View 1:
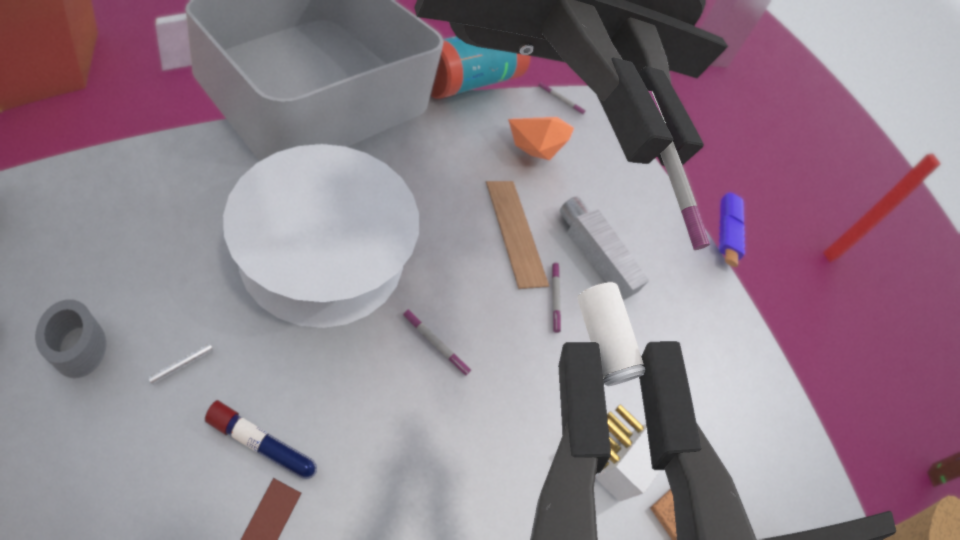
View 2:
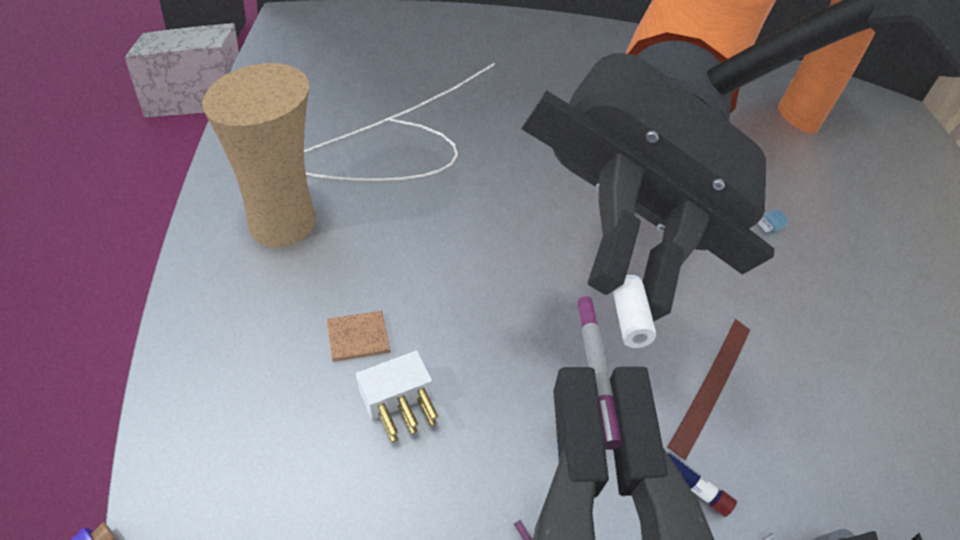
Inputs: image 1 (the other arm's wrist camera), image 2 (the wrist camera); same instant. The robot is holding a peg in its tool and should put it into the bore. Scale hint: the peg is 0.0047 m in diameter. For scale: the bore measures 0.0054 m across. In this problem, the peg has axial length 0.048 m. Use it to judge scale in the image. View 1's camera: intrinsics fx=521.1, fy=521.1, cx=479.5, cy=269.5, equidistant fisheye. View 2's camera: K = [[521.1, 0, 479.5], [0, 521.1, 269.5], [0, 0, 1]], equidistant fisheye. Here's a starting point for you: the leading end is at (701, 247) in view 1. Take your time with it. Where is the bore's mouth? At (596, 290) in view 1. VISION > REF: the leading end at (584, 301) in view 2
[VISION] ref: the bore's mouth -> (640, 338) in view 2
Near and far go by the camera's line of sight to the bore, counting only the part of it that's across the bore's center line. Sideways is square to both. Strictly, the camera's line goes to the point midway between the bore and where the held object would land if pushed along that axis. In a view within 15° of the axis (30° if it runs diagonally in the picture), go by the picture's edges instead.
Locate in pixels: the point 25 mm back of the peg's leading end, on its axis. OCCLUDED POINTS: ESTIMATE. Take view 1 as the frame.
(672, 163)
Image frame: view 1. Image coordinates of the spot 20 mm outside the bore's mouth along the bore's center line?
(573, 223)
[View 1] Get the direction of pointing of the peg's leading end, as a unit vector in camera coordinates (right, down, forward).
[0.20, 0.94, -0.28]
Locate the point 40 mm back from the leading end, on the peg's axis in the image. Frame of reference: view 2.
(606, 416)
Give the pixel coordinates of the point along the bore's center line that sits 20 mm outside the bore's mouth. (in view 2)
(651, 390)
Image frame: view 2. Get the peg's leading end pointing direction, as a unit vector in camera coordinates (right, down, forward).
[0.00, -0.64, 0.77]
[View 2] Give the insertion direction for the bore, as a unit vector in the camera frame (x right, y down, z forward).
[0.01, -0.71, 0.70]
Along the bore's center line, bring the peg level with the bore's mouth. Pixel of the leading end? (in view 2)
(584, 297)
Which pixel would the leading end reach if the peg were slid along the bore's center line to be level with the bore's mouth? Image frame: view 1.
(704, 253)
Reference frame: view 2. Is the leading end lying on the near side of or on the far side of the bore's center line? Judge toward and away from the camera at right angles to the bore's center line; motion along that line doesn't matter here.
Near side
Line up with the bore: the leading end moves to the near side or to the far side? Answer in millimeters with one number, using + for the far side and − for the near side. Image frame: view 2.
26.6
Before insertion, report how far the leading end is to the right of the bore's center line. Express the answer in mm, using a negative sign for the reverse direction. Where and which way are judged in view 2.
-14.5
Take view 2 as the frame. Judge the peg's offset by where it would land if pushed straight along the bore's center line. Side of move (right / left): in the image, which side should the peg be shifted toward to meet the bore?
Right
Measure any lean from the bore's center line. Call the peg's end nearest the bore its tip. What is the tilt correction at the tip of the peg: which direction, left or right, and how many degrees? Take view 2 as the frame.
Right, 2°
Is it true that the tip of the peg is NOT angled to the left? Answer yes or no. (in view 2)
no
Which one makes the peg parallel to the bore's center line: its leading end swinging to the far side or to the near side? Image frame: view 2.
Near side
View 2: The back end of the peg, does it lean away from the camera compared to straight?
No
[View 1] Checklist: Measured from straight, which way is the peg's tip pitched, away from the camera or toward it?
The tip is pitched 4° away from the camera.
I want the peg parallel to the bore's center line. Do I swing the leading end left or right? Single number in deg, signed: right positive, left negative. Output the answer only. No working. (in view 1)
4
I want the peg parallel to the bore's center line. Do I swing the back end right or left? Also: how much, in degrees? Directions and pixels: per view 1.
Left, 4°
